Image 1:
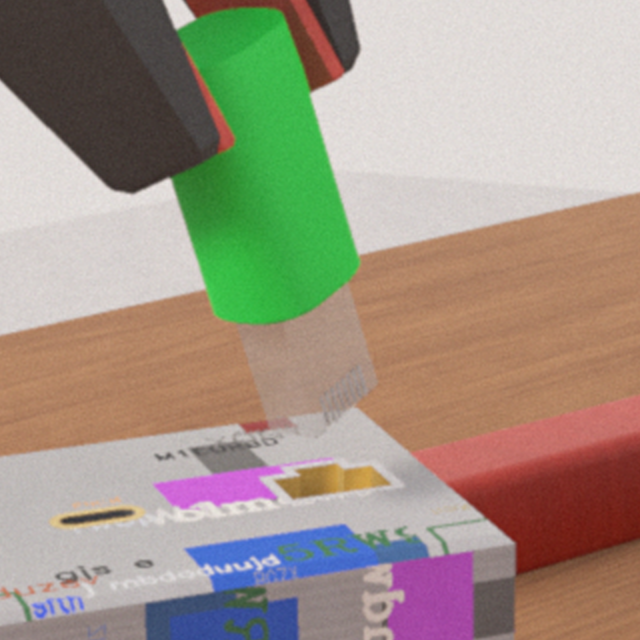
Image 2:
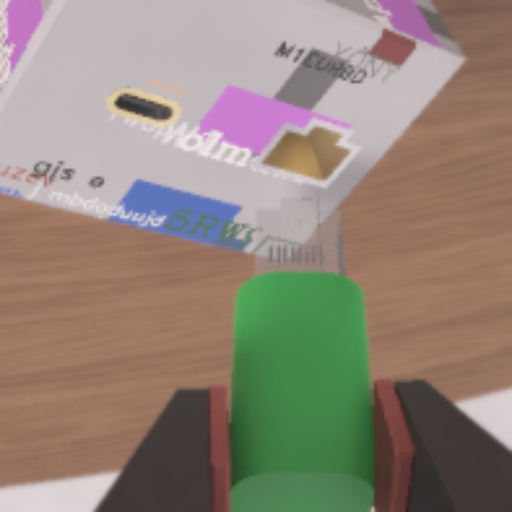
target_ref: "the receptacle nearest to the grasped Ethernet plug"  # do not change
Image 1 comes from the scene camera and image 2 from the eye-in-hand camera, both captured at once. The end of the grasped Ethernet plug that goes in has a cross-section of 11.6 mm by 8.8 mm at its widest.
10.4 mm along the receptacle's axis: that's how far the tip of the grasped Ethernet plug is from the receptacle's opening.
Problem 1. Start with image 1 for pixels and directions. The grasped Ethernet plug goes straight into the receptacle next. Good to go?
Not yet. Swing the grasped Ethernet plug's back end 14.5° to the right and 7.1° further from the camera, pivoting on its tip. Twist it 31.8° clockwise, as seen from its back end. Move the grasped Ethernet plug 0.6 mm to the right and 4.8 mm further from the camera. Then guide it straight in.
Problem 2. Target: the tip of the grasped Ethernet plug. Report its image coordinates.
(325, 410)
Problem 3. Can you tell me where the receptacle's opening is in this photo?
(332, 482)
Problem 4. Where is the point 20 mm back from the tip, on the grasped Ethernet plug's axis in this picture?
(275, 249)
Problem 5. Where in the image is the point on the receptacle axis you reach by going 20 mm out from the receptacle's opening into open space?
(329, 313)
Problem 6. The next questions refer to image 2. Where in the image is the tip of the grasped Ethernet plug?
(297, 226)
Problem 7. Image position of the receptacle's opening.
(306, 156)
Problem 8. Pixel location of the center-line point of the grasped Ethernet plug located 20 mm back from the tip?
(299, 335)
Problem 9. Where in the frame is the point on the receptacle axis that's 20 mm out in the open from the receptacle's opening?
(347, 263)
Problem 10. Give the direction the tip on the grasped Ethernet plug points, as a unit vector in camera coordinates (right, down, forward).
[0.10, -0.54, 0.84]
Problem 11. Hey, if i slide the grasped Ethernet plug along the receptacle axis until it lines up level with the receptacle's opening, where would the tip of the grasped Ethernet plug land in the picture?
(278, 172)
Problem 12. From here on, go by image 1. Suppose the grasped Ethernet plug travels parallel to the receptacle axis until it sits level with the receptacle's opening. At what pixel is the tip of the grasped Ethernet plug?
(327, 497)
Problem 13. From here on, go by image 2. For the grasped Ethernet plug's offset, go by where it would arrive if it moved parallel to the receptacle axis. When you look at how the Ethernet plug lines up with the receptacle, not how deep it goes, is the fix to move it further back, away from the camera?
No
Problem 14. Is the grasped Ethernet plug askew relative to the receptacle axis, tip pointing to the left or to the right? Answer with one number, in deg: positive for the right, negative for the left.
11.6
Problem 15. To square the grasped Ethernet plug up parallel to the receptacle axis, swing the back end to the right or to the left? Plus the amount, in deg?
Right, 11.6°
